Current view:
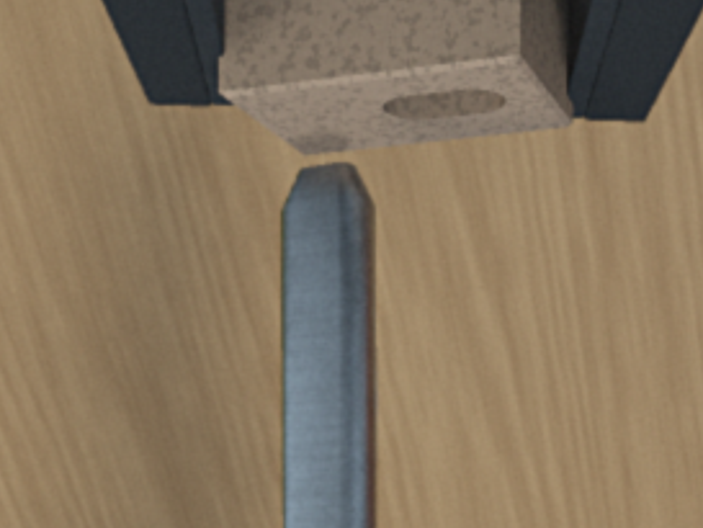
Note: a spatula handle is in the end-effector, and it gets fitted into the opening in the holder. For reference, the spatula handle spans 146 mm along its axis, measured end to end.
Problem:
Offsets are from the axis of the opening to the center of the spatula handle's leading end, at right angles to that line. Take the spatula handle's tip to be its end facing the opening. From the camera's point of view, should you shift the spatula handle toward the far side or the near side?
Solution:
The near side

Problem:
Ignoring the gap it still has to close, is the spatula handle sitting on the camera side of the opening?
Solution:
No

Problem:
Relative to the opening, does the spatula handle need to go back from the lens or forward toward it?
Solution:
Forward toward the lens, 4.7 mm.

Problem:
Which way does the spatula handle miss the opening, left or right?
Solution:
left

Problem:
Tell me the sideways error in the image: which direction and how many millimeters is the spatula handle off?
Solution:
Left, 11.6 mm

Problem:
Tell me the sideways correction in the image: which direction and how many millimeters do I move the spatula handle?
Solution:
Right, 11.6 mm
